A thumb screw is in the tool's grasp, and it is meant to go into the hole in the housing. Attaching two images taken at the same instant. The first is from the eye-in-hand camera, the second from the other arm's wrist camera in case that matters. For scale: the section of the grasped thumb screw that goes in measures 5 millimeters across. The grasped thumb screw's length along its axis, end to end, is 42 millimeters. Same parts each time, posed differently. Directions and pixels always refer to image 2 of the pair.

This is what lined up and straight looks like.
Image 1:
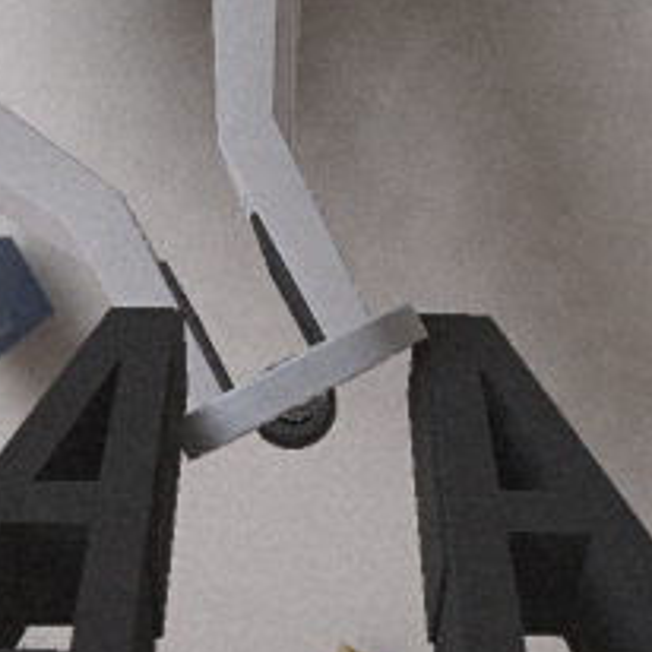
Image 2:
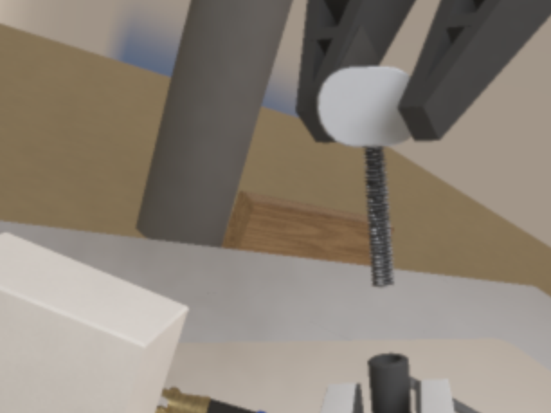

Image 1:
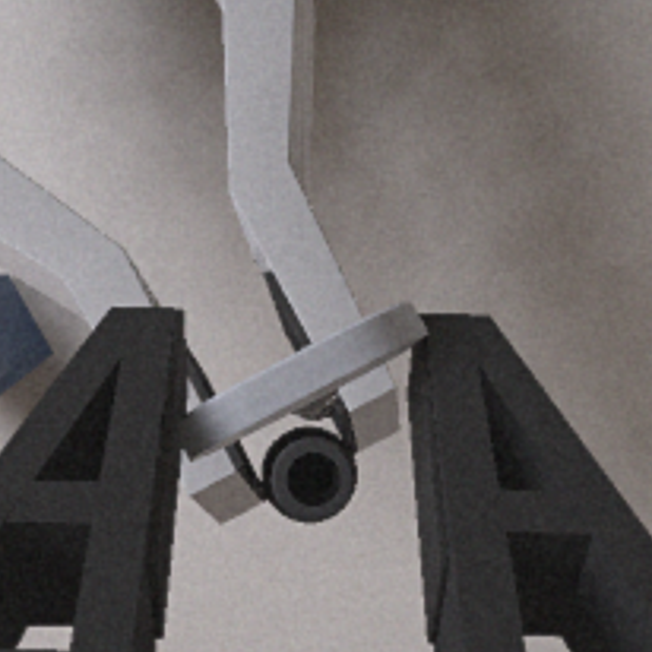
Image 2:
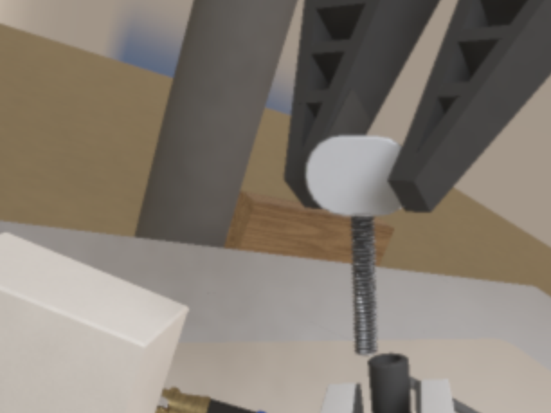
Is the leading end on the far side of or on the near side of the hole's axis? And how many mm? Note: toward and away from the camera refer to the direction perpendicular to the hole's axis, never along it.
7 mm to the near side
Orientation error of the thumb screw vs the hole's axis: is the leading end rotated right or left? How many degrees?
3° left
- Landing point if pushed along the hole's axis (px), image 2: (367, 371)
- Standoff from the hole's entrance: 4 mm

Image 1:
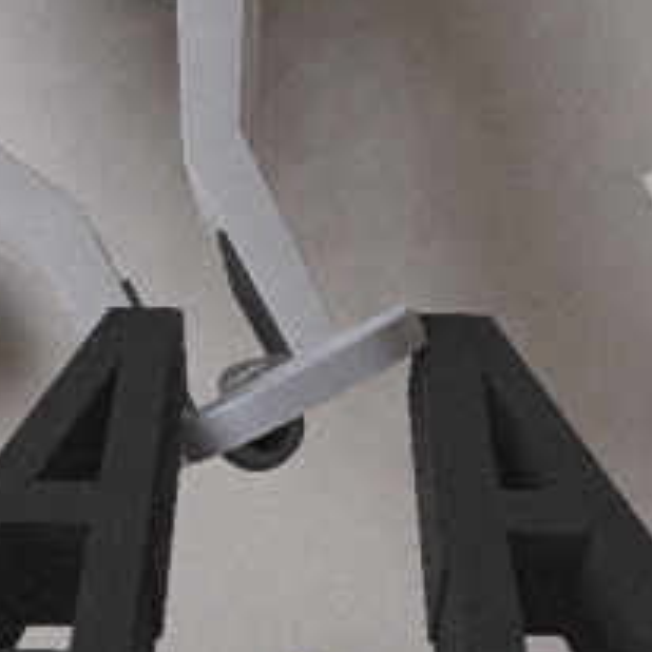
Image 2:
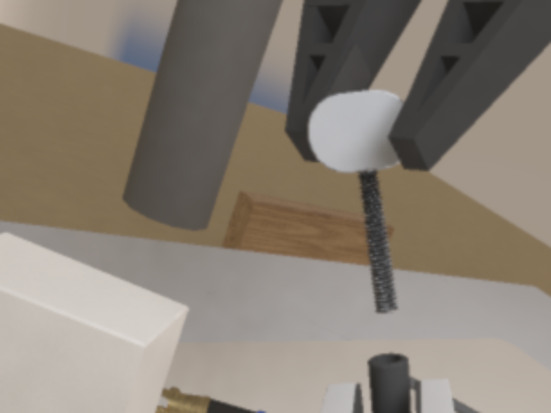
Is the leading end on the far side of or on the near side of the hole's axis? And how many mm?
5 mm to the near side
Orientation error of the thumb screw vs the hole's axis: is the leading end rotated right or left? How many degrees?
4° right
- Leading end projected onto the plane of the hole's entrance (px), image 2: (390, 366)
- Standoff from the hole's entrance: 12 mm
